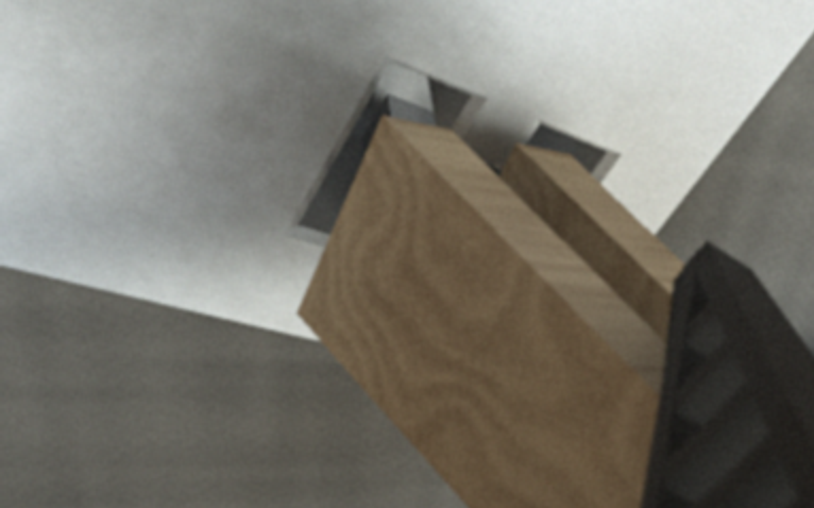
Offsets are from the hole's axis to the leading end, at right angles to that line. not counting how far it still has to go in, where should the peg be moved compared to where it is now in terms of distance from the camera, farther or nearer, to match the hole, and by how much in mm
farther, 1 mm

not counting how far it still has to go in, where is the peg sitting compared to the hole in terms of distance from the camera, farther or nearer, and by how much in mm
nearer, 1 mm

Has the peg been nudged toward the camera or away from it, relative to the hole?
Toward it

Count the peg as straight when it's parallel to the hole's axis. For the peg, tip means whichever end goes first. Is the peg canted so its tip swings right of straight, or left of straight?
Left

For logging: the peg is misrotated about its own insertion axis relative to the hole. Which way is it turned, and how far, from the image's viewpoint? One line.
clockwise 2 degrees

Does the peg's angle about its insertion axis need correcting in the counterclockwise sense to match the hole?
Yes.

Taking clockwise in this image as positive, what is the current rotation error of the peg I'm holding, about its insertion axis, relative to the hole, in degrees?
+2°

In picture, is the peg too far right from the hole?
No

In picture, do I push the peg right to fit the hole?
Yes
